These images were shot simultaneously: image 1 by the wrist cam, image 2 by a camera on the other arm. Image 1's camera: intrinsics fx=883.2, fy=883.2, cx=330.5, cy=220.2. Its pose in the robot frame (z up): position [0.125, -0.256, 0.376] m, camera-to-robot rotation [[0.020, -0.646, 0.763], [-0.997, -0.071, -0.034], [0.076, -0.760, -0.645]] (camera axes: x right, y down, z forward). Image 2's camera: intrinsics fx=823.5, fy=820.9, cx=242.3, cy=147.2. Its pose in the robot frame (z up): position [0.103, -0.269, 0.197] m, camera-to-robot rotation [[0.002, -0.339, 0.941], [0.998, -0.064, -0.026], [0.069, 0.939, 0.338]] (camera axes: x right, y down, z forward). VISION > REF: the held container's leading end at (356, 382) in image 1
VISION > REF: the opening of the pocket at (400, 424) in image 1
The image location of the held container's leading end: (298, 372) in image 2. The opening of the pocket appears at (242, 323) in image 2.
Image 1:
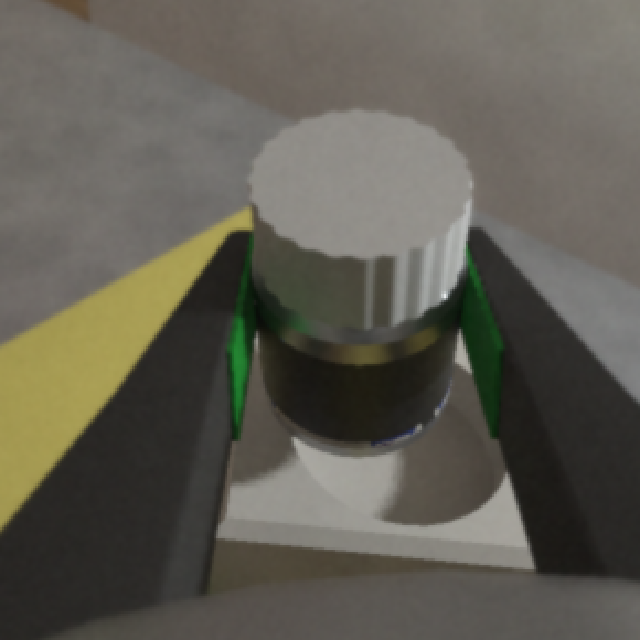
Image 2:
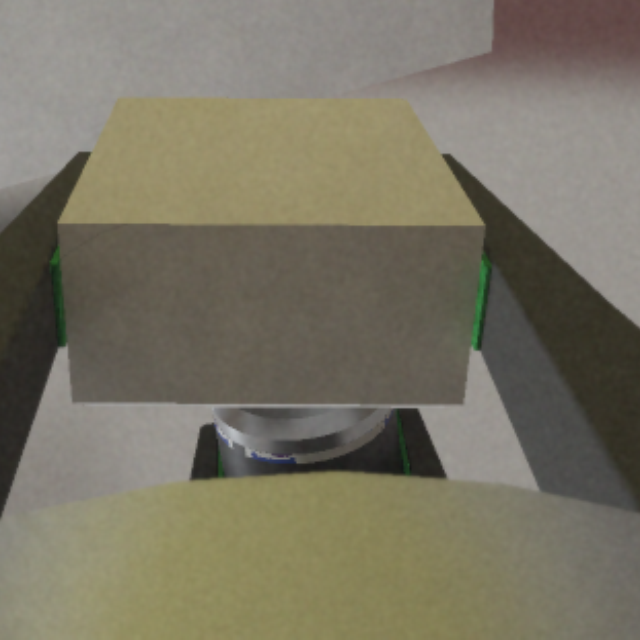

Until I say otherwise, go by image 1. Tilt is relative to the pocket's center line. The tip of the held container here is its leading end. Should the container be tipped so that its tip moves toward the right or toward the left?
Its tip should move toward the left.
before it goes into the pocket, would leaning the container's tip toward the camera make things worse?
no
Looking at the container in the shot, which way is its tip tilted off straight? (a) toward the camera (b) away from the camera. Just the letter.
b
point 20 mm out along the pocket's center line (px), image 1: (428, 337)
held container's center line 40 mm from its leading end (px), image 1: (360, 183)
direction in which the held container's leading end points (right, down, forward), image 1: [0.01, 0.72, 0.70]
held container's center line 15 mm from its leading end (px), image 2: (311, 455)
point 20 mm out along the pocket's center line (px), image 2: (242, 432)
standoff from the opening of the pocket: 9 mm
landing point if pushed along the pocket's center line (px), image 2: (300, 323)
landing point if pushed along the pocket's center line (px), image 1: (347, 418)
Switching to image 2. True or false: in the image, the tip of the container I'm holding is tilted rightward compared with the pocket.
False
